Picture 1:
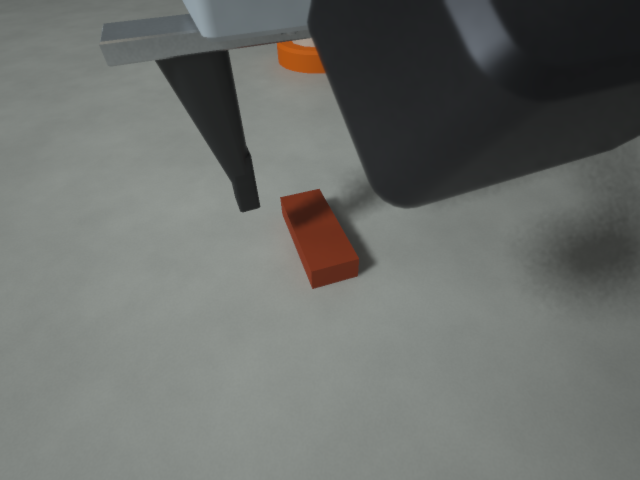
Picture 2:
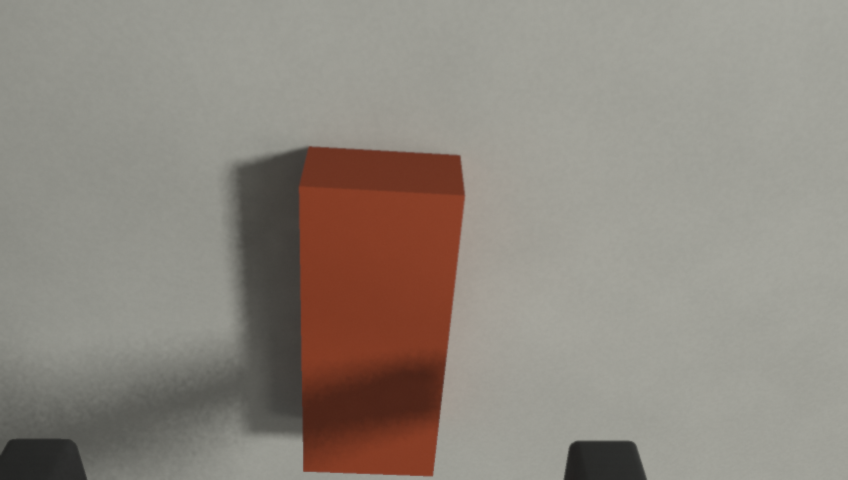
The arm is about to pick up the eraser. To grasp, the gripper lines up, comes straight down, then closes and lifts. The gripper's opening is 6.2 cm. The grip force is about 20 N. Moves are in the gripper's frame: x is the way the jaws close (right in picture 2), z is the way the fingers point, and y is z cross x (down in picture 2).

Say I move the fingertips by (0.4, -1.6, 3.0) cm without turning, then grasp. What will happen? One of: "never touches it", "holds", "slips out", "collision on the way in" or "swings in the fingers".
holds

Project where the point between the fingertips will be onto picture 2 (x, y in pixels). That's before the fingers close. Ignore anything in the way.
(369, 242)

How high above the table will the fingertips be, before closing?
0.4 cm

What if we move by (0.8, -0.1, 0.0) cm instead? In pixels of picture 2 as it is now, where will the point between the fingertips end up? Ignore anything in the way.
(389, 462)
